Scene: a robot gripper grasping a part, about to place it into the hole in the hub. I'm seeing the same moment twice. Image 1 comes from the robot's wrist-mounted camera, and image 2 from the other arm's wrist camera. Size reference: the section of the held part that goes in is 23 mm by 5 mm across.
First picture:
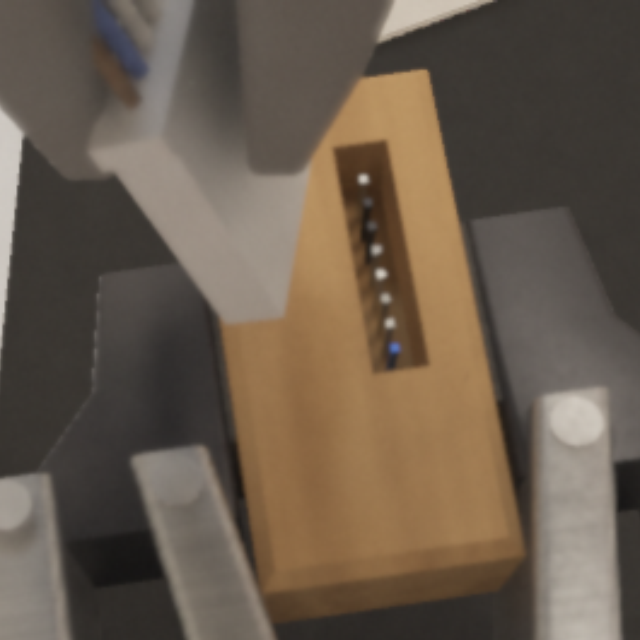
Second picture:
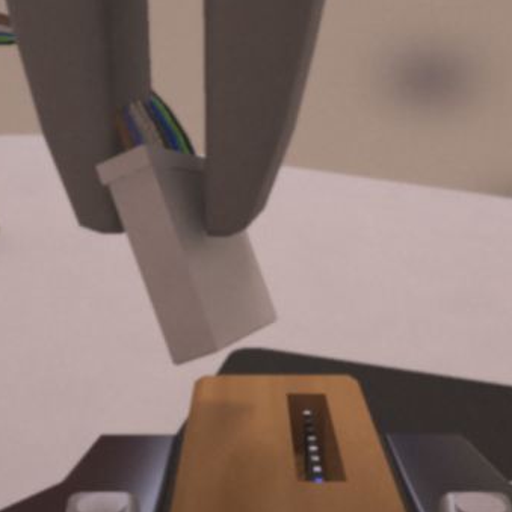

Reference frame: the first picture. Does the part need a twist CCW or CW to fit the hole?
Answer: It needs a 15° twist CCW.

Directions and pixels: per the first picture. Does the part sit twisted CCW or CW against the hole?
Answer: It sits twisted 15° CW.

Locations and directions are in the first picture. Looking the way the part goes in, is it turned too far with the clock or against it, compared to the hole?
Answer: With it

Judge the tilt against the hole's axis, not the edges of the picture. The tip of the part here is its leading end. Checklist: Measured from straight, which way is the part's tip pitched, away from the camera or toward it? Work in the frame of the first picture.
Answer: The tip is pitched 11° toward the camera.

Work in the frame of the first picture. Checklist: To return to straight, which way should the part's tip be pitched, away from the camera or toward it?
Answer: The tip should be pitched 11° away from the camera.

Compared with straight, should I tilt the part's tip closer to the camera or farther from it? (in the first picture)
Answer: Farther from the camera.

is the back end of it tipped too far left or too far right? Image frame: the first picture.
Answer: left

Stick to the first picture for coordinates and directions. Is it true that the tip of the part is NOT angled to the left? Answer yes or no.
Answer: yes

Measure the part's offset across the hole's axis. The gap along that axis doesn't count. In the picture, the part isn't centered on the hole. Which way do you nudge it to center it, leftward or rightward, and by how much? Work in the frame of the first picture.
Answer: Rightward, 9.1 mm

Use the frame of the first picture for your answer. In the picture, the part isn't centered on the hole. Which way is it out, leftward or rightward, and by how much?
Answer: Leftward, 9.1 mm

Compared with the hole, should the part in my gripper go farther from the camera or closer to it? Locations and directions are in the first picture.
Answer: It should go farther from the camera.

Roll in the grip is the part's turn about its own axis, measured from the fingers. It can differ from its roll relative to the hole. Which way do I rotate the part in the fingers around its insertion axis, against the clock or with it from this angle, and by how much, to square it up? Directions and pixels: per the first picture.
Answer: Against the clock, 9°

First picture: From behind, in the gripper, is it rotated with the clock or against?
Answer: with

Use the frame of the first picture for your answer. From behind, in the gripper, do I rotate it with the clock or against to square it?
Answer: against
